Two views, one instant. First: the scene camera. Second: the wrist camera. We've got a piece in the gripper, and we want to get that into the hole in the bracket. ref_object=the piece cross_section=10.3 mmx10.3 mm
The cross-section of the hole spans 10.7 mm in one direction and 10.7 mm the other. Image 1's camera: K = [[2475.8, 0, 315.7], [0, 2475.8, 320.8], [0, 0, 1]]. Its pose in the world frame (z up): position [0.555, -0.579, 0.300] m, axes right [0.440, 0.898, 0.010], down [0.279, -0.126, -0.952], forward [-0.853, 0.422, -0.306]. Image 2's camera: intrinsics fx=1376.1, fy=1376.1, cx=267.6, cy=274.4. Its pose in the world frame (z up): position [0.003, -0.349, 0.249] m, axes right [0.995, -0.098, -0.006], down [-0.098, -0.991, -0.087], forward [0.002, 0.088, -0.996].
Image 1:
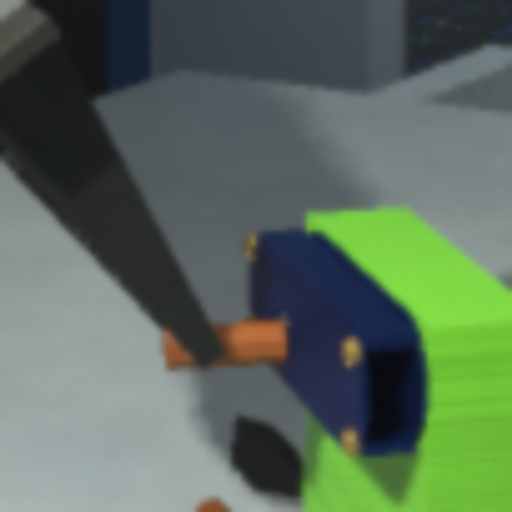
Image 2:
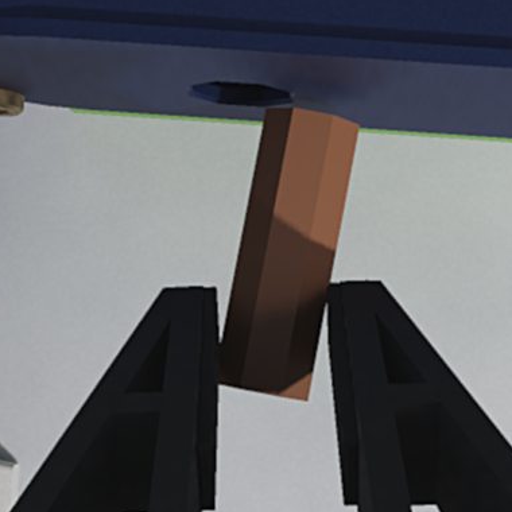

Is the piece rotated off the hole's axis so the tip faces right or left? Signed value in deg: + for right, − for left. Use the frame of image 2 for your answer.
7
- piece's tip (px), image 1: (282, 341)
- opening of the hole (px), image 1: (282, 327)
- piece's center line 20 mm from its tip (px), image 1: (205, 346)
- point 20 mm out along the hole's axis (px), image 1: (207, 333)
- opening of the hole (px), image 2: (240, 94)
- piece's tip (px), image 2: (312, 120)
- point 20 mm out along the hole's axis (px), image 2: (227, 277)
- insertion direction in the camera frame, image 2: [0.07, -0.99, 0.09]
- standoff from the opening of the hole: 2 mm
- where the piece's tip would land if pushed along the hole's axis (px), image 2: (313, 101)
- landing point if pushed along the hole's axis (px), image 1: (290, 340)
